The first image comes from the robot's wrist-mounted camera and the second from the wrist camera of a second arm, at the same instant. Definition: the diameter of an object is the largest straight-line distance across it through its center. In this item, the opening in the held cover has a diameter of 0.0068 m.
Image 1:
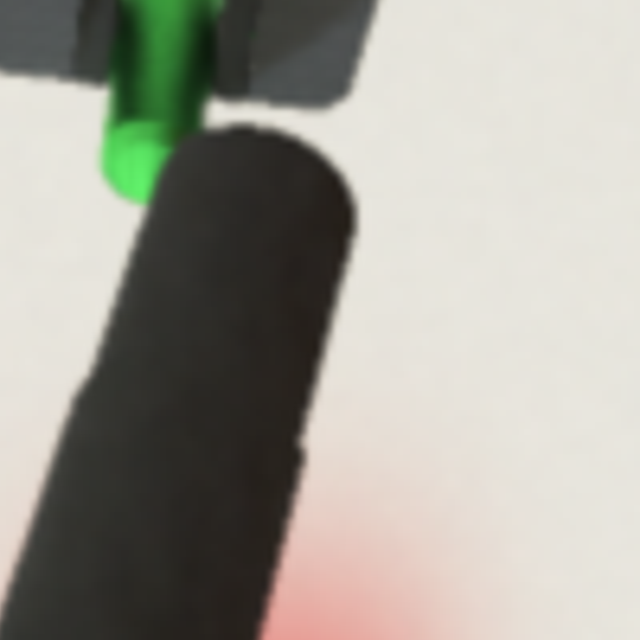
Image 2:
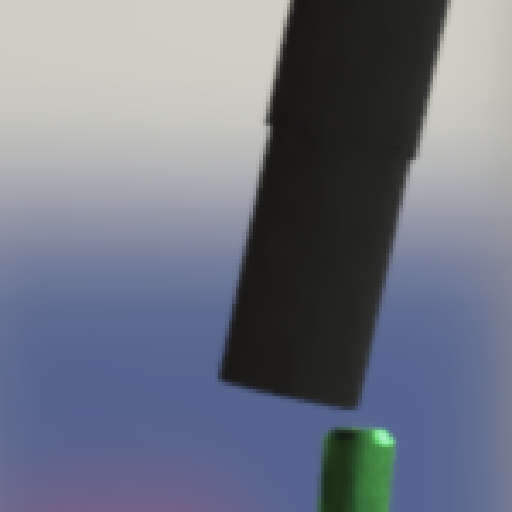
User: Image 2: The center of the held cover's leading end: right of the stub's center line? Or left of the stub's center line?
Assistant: left
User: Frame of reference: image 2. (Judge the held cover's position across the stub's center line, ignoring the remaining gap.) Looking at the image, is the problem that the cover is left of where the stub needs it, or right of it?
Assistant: It's left of it.
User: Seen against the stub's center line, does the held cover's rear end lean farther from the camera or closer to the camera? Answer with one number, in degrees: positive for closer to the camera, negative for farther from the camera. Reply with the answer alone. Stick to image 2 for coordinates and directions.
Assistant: 0
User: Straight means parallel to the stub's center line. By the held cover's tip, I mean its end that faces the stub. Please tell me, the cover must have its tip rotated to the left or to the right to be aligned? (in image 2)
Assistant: To the right.
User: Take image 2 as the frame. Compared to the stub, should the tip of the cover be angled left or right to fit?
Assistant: Right.
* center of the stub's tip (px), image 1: [149, 173]
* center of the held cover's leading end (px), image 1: [255, 208]
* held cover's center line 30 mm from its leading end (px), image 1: [161, 527]
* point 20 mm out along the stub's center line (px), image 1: [125, 380]
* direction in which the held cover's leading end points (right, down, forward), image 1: [0.14, -0.67, 0.73]
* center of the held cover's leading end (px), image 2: [288, 395]
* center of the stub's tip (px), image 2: [359, 428]
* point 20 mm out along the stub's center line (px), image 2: [378, 203]
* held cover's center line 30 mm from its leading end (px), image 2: [357, 60]
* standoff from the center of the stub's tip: 2.4 mm
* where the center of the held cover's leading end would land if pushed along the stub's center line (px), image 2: [285, 422]
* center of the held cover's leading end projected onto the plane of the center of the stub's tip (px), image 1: [257, 185]
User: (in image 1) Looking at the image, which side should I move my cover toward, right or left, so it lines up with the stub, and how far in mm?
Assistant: Left, 6.6 mm
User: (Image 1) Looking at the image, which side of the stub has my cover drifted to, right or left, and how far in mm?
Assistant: Right, 6.6 mm
